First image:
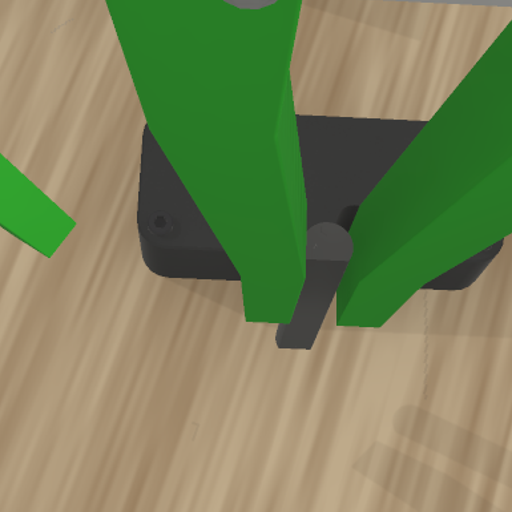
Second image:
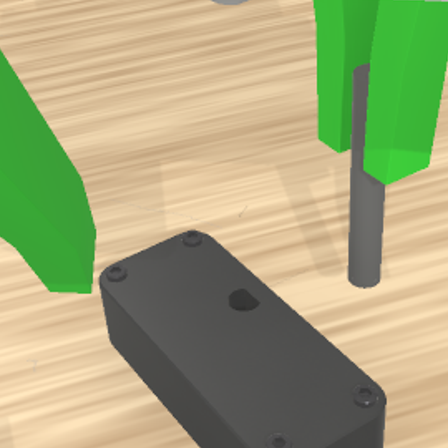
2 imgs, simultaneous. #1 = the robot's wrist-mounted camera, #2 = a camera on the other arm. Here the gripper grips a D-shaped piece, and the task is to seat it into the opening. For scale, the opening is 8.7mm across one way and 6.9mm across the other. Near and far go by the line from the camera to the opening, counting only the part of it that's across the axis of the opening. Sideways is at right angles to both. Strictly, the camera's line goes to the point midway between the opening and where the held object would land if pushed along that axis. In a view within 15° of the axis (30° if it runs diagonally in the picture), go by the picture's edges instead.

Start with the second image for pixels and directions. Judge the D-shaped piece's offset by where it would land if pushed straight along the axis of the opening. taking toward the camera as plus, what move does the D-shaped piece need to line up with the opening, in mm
+6.3 mm

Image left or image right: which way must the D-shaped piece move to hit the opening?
Image left
